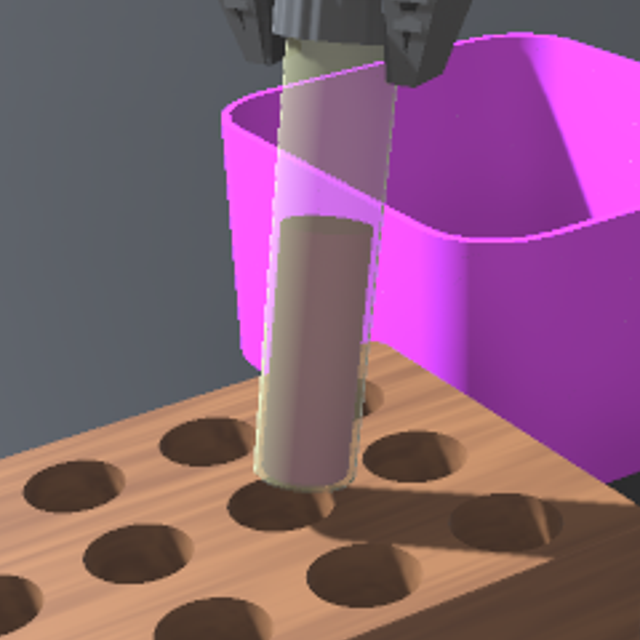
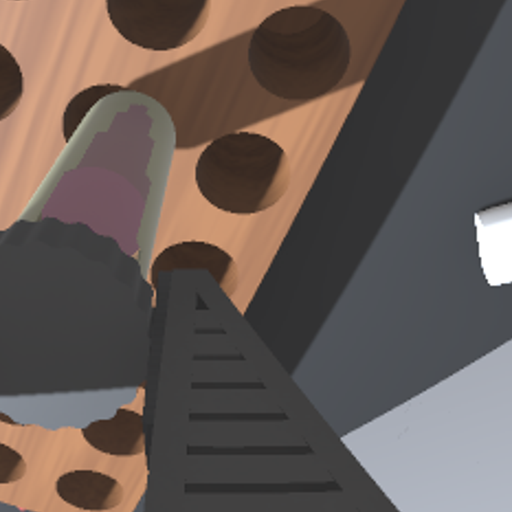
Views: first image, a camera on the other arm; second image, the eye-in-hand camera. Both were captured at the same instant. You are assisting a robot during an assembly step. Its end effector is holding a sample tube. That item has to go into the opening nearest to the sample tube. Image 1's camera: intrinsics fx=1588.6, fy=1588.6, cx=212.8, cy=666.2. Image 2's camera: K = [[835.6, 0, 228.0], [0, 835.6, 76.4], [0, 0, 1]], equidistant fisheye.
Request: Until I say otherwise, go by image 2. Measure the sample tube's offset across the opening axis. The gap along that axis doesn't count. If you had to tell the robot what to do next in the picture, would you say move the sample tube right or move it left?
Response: I'd say move it left.

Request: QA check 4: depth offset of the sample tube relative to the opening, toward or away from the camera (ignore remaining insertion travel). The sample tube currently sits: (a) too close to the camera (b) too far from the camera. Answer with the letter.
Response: a

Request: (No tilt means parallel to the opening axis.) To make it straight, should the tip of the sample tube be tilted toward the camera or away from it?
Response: The tip should be tilted 13° toward the camera.

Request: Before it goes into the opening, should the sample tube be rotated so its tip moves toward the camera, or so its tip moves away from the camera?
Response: It should be rotated so its tip moves toward the camera.

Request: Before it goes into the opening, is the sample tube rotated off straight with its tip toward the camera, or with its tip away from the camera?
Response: It's rotated with its tip away from the camera.

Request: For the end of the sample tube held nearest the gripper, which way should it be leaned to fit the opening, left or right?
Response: right
